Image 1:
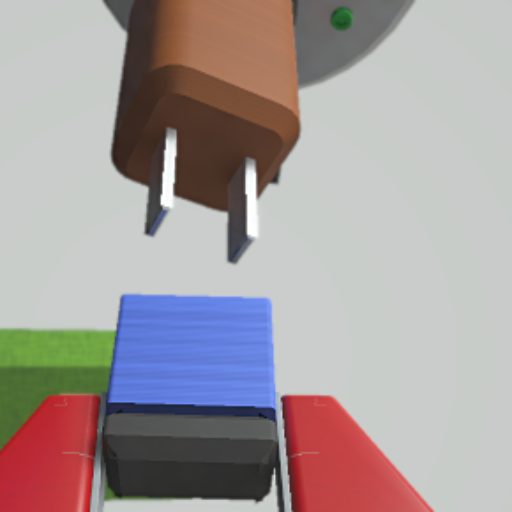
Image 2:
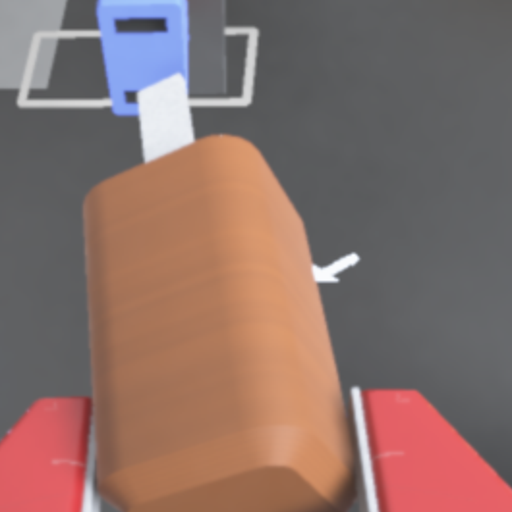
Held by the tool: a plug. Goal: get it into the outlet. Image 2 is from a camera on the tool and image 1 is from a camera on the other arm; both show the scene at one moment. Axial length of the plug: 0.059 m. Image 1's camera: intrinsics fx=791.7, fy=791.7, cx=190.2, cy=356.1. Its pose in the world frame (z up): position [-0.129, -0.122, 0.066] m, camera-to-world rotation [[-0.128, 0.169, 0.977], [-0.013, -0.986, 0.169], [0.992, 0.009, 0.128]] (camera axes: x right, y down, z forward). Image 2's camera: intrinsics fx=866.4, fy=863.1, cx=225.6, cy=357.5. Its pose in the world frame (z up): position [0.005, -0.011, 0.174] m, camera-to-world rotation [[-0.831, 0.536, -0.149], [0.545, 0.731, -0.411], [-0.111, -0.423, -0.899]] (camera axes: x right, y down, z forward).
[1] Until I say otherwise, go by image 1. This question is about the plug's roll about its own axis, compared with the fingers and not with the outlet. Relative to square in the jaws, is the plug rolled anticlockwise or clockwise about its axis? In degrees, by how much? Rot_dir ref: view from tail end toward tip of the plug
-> anticlockwise, 24 deg

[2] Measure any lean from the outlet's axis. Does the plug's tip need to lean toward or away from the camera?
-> It needs to lean toward the camera.

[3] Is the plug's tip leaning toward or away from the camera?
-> It's leaning away from the camera.

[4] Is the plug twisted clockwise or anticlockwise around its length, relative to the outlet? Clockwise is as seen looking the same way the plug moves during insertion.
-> anticlockwise

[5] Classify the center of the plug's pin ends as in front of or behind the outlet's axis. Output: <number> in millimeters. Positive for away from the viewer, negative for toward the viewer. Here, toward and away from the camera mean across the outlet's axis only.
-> -6

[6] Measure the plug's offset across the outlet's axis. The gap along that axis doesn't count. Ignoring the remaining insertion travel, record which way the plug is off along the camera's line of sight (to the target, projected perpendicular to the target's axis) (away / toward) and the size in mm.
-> Toward, 6 mm

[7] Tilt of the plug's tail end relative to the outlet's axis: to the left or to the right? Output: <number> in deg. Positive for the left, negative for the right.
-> 0

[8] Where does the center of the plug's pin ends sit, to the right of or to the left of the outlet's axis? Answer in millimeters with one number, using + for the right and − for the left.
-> 0

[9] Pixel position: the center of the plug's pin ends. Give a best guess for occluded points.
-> [200, 237]

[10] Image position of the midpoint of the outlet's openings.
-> [195, 326]

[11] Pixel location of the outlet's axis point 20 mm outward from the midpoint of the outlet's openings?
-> [200, 230]

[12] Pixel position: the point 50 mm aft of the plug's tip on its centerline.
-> [207, 29]

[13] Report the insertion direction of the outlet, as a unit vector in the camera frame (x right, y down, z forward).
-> [-0.04, 0.75, -0.66]

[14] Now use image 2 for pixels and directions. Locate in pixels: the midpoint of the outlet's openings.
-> [145, 62]

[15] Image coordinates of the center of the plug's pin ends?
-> [182, 116]

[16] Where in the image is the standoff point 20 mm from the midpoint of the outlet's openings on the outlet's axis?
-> [140, 162]

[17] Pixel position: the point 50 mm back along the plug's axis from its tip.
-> [228, 437]

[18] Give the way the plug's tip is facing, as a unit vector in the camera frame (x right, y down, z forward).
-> [-0.13, -0.84, 0.52]

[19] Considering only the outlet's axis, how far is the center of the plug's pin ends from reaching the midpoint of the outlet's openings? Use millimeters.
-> 12 mm

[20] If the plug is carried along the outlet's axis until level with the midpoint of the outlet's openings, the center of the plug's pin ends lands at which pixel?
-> [183, 60]

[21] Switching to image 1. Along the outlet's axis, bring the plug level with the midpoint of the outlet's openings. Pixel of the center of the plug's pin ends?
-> [197, 296]
